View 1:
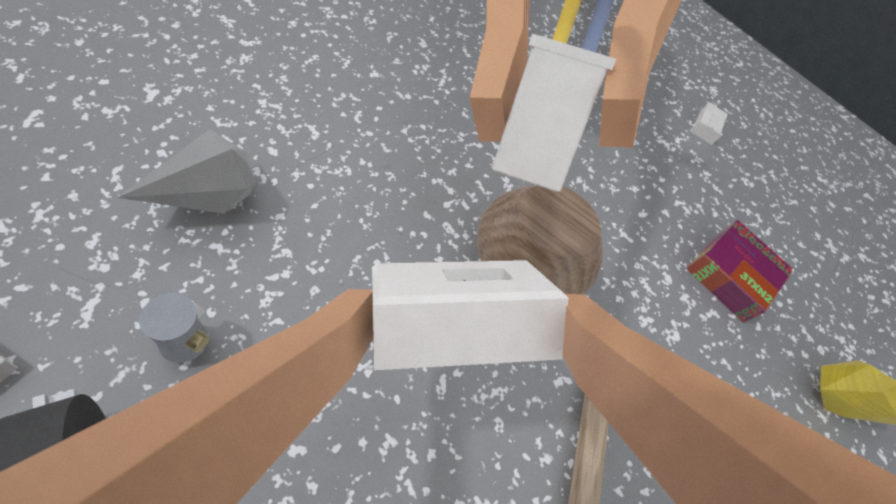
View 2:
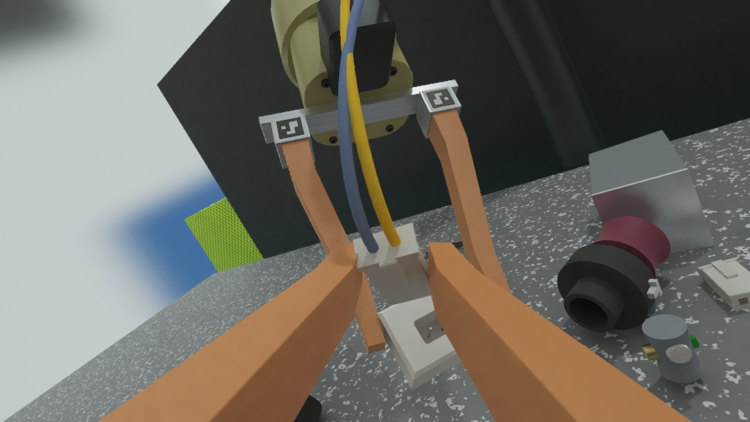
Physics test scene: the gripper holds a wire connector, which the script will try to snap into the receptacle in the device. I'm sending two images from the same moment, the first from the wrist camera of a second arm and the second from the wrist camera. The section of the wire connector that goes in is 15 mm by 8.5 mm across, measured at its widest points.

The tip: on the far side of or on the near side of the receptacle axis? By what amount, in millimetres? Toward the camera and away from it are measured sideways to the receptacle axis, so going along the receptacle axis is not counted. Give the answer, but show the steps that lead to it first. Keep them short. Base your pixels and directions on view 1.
View 1: tip at [525, 178], receptacle at [477, 274]
View 2: tip at [410, 287], receptacle at [438, 322]
Let g be the gap along the axis, d the offset away from view 1's camera, and s the offset to the right in view 1
s ≈ 9.8 mm
In view 1 it looks 21.1 mm out along the axis: 0.95 g + 0.31 d - 0.01 s = 21.1
In view 2 it looks 7.9 mm out along the axis: 0.37 g - 0.82 d - 0.45 s = 7.9
Solving: g = 23.7 mm, d = -4.3 mm
So: near side, 4.3 mm
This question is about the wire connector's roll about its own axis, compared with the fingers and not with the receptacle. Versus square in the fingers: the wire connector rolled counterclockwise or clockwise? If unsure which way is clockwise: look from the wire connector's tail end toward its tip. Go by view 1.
counterclockwise
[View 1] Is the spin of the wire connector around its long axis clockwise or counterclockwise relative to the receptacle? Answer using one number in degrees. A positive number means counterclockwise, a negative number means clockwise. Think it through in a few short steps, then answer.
Across its tip, its midline runs from [493, 167] to [559, 190]
Matched to the receptacle, that would run from [493, 169] to [556, 187]
So it's rolled about 21° clockwise
So: -21
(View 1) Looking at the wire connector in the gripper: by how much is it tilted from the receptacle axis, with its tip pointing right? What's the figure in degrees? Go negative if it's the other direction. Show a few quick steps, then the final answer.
Tip at [525, 178]
20 mm back along its center line: [559, 85]
If it were straight, that would be at [532, 81]
The difference has a component of 26.8 px right
At about 4.97 px/mm, that's 26.8 / 4.97 = 5.4 mm
Its tail end leans asin(5.4 / 20) = 16° that way, so its tip points left
So: -16
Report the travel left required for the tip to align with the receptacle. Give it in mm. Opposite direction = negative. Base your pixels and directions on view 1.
+9.8
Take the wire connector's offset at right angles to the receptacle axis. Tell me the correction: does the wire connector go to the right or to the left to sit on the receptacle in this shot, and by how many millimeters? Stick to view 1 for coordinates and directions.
To the left, 9.8 millimeters
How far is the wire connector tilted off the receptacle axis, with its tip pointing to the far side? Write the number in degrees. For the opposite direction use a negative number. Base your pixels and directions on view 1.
+2
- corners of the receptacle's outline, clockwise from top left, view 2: [412, 322], [449, 302], [464, 323], [426, 345]
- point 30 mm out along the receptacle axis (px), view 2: [446, 284]
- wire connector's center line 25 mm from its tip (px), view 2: [386, 249]
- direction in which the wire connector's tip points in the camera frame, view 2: [0.31, 0.57, 0.76]
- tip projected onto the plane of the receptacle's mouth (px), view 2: [408, 317]
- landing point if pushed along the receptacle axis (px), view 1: [518, 282]
